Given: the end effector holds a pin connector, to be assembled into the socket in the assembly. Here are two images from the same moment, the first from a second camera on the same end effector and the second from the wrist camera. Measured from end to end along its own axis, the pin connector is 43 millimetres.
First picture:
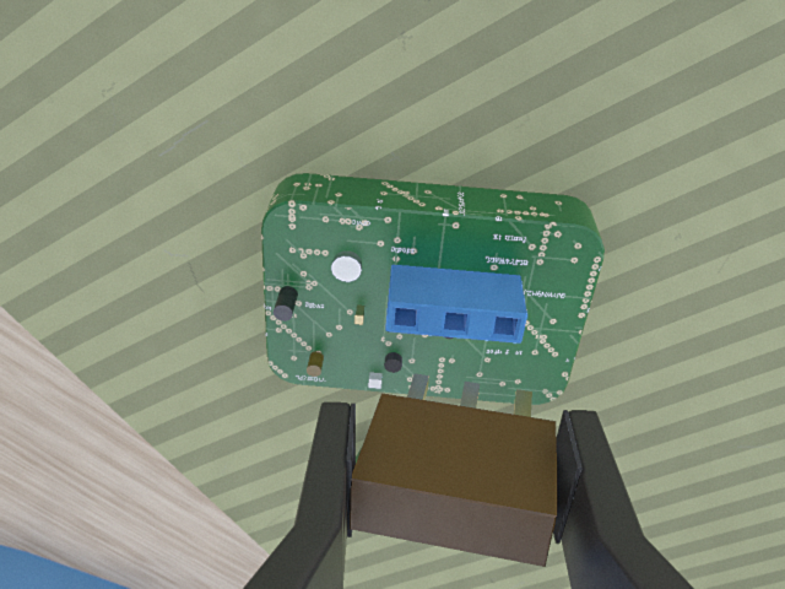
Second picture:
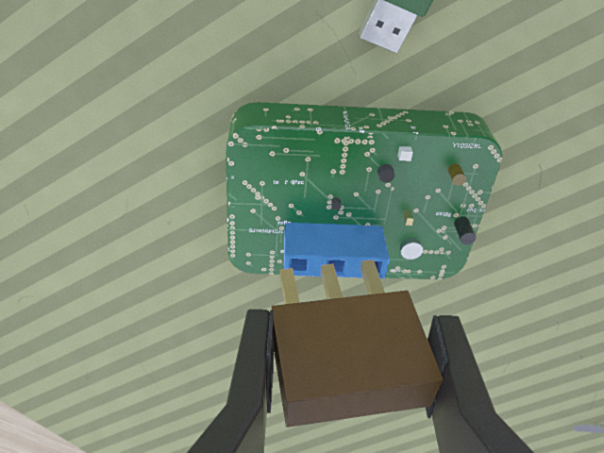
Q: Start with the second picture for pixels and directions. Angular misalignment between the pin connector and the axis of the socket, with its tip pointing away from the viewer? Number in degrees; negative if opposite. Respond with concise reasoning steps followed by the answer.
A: If it were straight, the pin connector would be seen about 43° from end-on
It's seen about 51° from end-on
Its rear end leans 51 - 43 = 8° away from the viewer, so its tip points toward the viewer
=> -8

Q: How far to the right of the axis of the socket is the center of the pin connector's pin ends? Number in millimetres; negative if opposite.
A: -2.9

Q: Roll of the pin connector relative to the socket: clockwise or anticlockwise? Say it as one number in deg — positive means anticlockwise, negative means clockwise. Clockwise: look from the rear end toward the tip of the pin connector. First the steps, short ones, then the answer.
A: Across its tip, its midline runs from [279, 273] to [372, 263]
Matched to the socket, that would run from [280, 272] to [372, 264]
So it's rolled about 2° anticlockwise
=> 2

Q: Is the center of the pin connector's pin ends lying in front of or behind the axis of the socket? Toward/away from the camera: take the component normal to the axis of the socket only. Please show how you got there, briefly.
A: The second picture: tip at [326, 268], socket at [336, 267]
The first picture: tip at [471, 388], socket at [455, 323]
Let g be the gap along the axis, d the offset away from the second picture's camera, and s the offset to the right in the second picture
s ≈ -2.9 mm
In the second picture it looks 0.0 mm out along the axis: 0.69 g + 0.73 d + 0.01 s = 0.0
In the first picture it looks 15.3 mm out along the axis: 0.61 g - 0.79 d + 0.02 s = 15.3
Solving: g = 11.3 mm, d = -10.7 mm
=> in front

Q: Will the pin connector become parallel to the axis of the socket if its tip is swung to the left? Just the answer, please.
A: no

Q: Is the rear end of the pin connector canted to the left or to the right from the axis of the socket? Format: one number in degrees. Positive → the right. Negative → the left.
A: 8
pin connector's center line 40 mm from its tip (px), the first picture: [449, 512]
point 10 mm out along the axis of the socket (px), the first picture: [456, 350]
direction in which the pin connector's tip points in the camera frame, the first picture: [0.21, -0.47, 0.86]
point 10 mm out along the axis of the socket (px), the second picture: [338, 290]
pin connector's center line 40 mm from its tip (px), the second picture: [360, 394]
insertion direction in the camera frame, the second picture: [-0.02, -0.63, 0.78]
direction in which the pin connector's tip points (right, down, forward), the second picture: [-0.16, -0.71, 0.68]
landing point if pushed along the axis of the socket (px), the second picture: [324, 243]
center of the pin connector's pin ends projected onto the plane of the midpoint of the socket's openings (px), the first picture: [469, 357]
